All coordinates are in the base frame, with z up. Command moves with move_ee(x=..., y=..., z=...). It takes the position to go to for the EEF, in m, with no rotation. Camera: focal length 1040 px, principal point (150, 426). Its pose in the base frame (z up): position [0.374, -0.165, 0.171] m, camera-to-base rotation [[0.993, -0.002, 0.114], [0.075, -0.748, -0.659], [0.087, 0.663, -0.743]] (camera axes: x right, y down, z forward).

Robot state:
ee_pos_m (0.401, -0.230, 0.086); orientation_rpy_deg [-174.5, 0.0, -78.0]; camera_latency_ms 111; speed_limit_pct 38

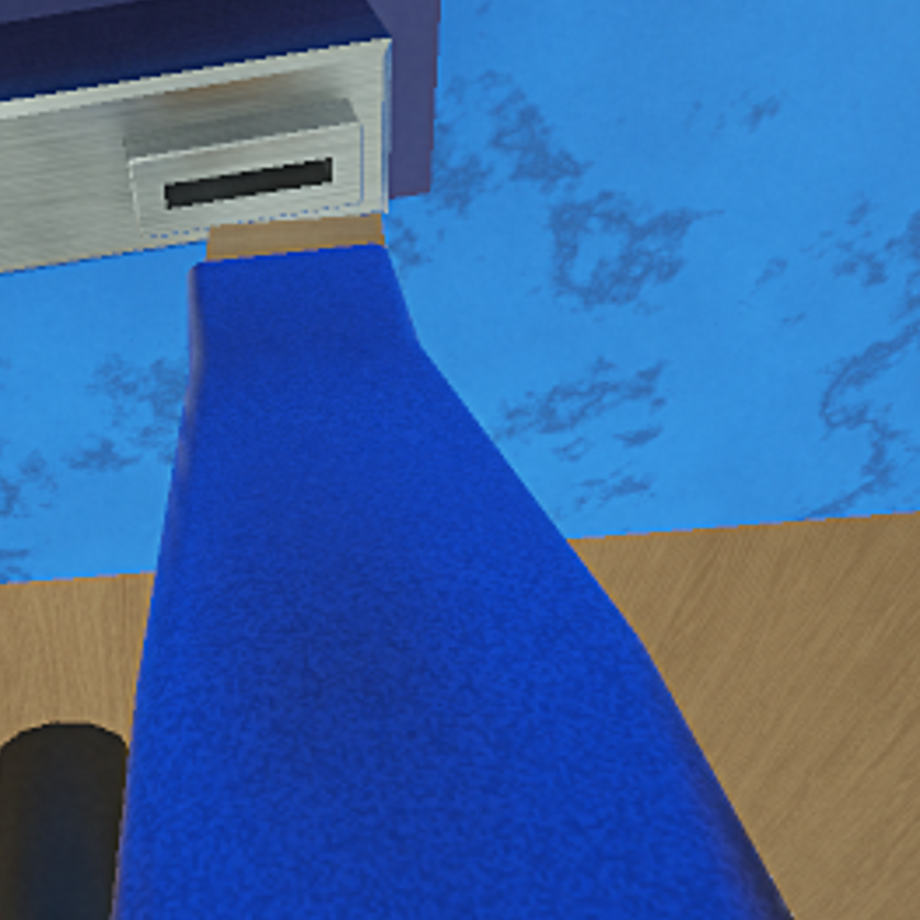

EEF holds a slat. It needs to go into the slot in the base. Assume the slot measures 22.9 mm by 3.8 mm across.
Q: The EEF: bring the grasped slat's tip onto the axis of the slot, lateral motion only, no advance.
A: move_ee(x=0.397, y=-0.231, z=0.086)
